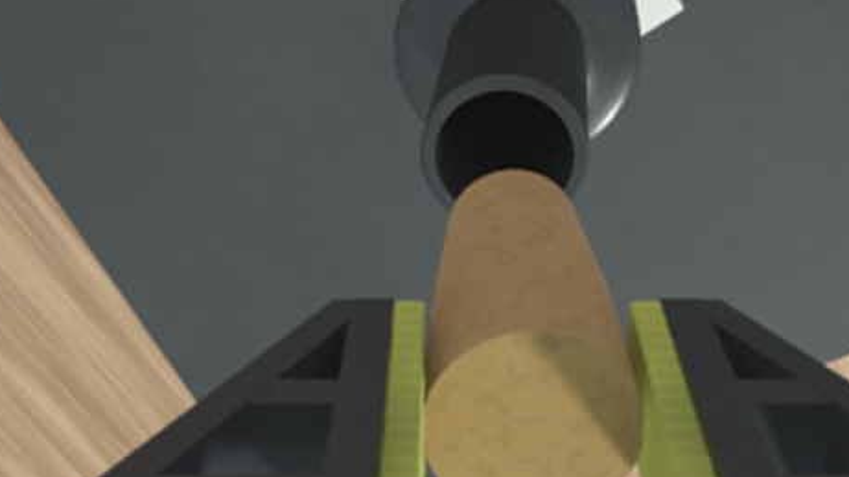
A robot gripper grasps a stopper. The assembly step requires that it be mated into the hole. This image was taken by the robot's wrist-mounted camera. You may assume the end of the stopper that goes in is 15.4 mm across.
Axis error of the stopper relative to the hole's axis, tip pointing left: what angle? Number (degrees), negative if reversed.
4
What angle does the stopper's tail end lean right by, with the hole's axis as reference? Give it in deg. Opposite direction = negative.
4
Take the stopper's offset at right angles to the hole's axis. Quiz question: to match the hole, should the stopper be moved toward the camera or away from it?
Away from it
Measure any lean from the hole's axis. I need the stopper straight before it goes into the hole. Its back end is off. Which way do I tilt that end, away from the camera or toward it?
Away from the camera.
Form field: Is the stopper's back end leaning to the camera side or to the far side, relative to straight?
The back end leans 2° to the camera side.
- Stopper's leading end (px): (512, 230)
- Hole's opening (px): (504, 156)
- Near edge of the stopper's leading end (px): (518, 170)
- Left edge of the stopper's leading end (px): (448, 226)
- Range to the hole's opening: 15.1 cm
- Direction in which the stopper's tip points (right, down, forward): [0.00, -0.44, 0.90]
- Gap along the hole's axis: 26 mm
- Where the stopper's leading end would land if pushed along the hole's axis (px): (521, 132)
